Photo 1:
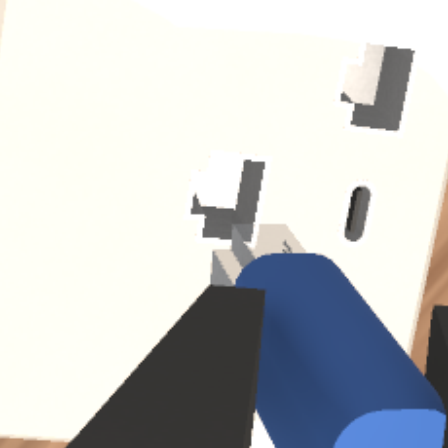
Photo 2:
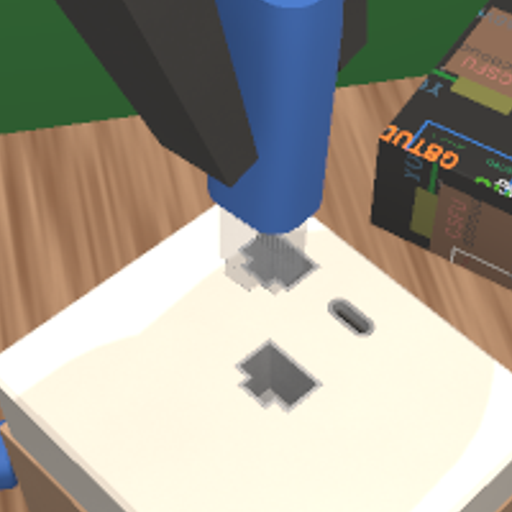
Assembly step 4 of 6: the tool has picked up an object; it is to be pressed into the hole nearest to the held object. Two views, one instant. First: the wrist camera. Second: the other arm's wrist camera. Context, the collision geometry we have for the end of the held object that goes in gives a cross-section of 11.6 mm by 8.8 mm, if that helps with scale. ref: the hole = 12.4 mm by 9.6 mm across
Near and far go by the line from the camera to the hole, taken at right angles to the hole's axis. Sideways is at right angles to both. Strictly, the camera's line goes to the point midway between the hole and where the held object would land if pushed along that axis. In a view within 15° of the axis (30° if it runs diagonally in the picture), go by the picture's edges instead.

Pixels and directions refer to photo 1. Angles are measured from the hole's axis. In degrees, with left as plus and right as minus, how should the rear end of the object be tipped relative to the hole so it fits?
+3°
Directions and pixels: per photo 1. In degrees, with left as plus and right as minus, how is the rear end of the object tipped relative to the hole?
-3°
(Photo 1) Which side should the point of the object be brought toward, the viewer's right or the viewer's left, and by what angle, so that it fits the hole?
The viewer's right, 3°
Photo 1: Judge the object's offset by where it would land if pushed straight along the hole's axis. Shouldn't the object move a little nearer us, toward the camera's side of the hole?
No
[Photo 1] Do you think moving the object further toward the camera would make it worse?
Yes
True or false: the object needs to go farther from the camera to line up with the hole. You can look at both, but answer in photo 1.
True
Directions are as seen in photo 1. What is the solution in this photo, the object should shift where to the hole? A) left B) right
B
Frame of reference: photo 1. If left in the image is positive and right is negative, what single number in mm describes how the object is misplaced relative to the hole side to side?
+1.3 mm
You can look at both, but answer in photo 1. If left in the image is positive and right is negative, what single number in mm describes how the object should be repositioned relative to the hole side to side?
-1.3 mm
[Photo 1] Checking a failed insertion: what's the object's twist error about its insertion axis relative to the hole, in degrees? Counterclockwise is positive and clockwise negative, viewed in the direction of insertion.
5°
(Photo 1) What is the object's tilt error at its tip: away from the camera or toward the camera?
The tip is off by 2° toward the camera.
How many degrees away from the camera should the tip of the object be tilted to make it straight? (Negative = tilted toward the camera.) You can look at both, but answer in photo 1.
2°
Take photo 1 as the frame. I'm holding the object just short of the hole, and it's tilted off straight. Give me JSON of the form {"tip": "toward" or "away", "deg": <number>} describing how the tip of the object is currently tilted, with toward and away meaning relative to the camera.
{"tip": "toward", "deg": 2}
